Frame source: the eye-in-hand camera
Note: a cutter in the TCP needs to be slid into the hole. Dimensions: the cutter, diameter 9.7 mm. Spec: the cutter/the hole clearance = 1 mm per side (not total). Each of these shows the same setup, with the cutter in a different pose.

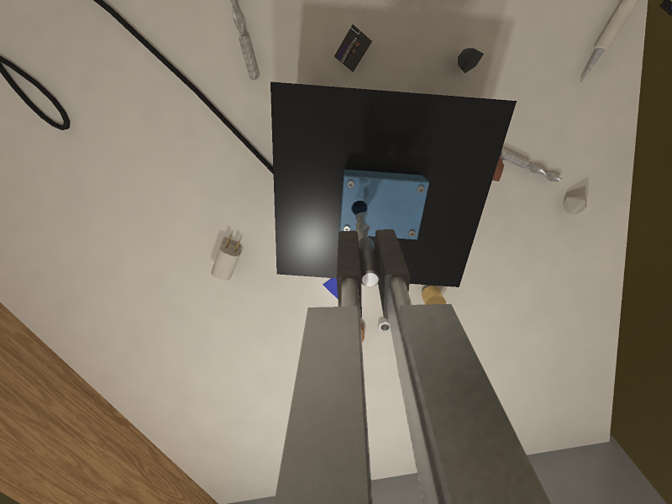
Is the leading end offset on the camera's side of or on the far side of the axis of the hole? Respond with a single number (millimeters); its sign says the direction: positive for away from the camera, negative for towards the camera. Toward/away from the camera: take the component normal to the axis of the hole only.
+2.2

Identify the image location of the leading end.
[361, 215]

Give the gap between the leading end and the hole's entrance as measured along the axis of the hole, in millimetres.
9.6

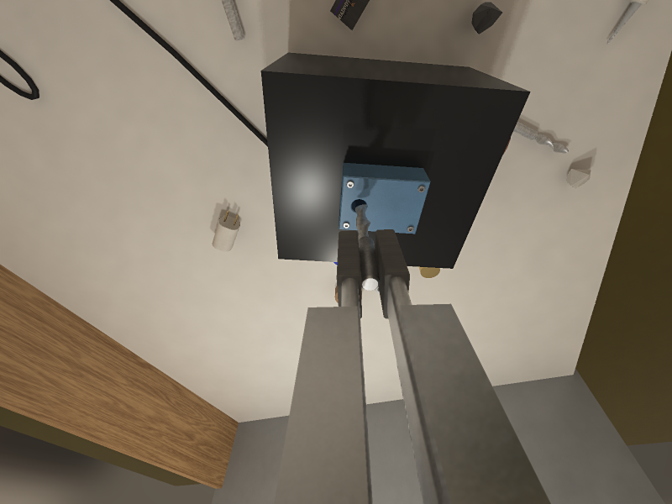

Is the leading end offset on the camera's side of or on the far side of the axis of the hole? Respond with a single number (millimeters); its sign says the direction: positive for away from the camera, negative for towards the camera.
-4.2

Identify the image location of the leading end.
[361, 207]

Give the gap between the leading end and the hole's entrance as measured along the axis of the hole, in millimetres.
9.1
